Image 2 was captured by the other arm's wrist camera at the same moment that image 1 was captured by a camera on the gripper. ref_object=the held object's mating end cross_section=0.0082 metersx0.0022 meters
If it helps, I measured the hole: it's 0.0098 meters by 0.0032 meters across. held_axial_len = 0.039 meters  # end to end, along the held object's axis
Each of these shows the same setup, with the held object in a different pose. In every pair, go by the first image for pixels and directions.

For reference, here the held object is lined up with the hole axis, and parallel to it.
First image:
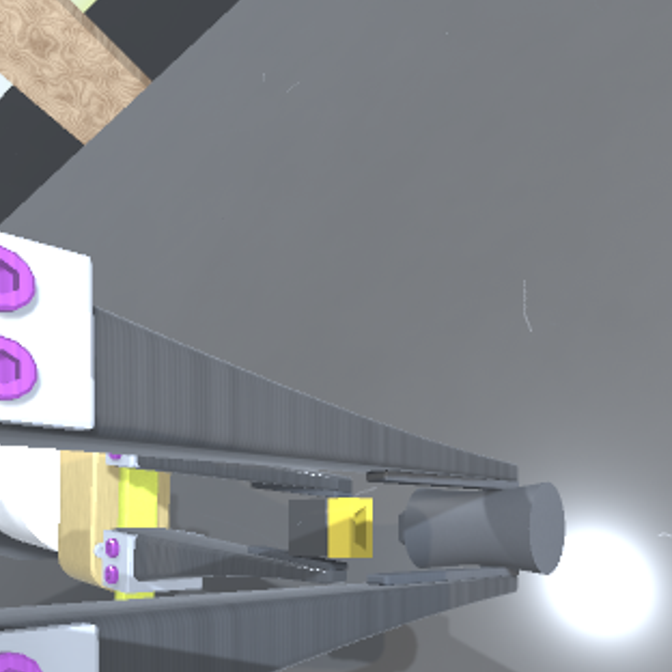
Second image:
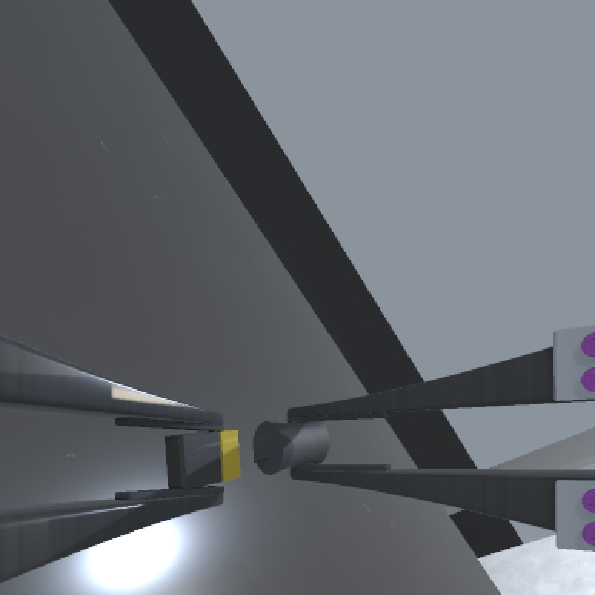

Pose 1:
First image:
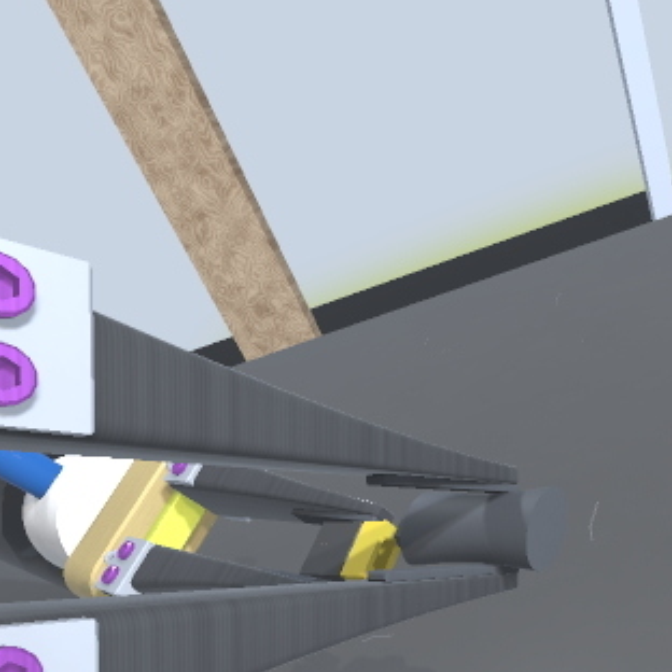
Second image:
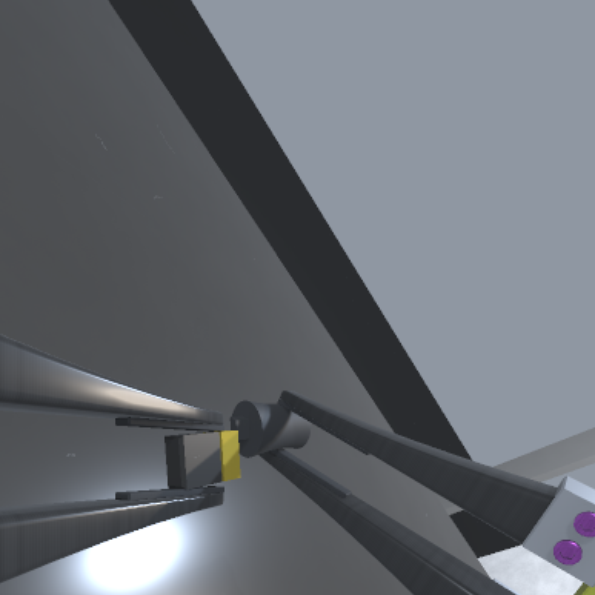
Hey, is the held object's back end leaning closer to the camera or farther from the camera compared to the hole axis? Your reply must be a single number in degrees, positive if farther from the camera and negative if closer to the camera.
2
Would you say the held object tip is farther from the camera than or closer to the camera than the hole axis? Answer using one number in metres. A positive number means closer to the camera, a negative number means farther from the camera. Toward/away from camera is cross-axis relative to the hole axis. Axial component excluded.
-0.003
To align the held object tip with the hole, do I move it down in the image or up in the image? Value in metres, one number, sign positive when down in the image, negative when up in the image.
0.006

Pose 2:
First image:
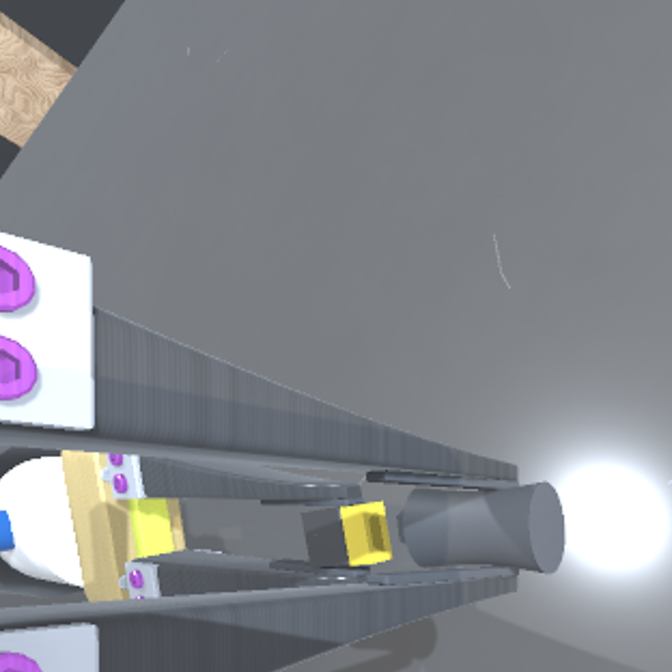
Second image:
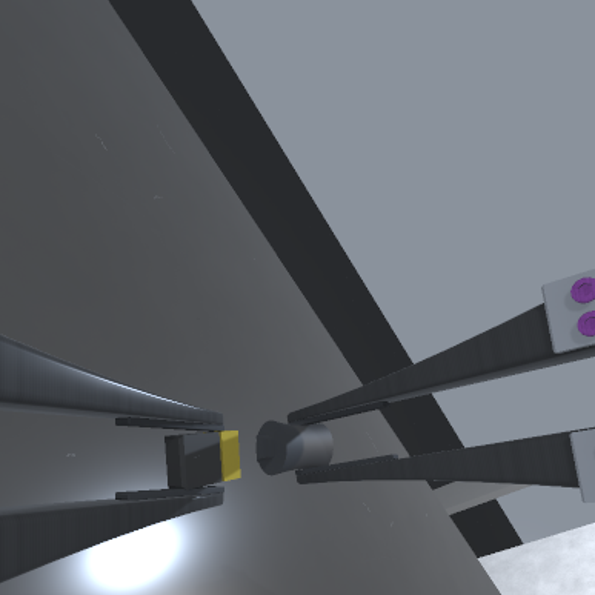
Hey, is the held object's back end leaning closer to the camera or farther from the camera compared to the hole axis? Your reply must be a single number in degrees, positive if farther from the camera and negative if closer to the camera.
1
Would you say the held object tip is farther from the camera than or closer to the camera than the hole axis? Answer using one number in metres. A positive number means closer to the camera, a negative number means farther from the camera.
0.003
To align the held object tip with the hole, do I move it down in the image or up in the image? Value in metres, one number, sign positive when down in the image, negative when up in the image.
0.000

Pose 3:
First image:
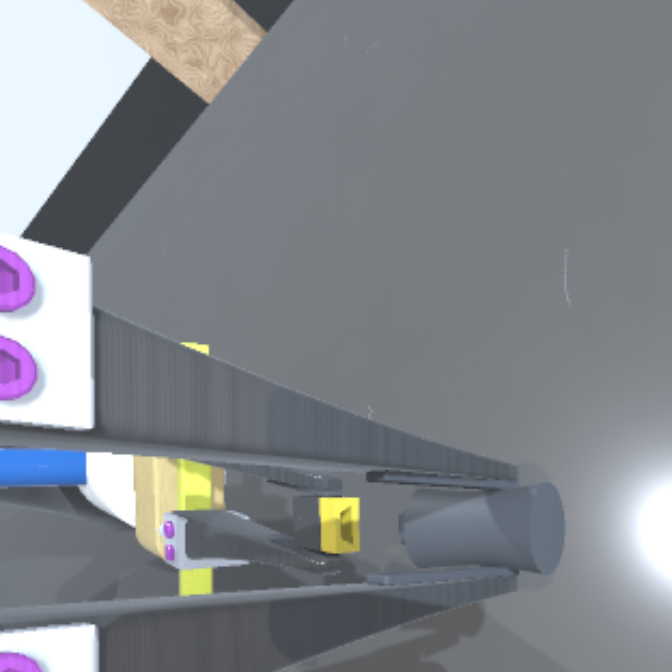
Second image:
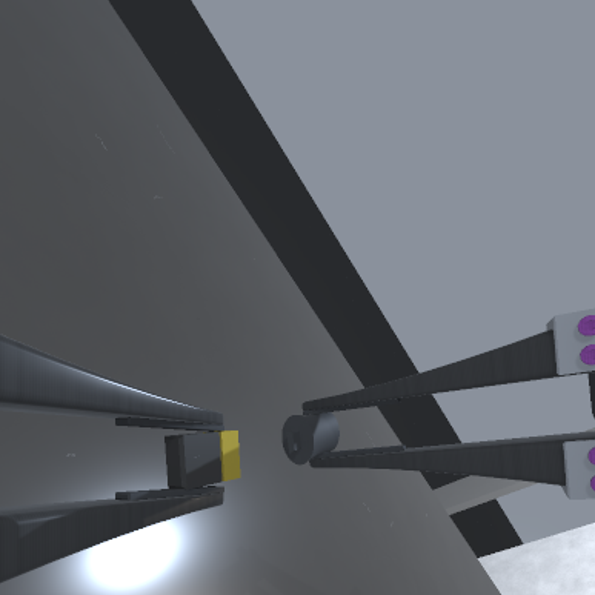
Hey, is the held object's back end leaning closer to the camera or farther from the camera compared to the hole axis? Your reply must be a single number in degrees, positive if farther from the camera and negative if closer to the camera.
9
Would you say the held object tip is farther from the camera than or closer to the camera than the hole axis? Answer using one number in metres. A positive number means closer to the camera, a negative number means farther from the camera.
0.003
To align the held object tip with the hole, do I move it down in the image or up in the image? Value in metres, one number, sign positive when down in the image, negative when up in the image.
0.001
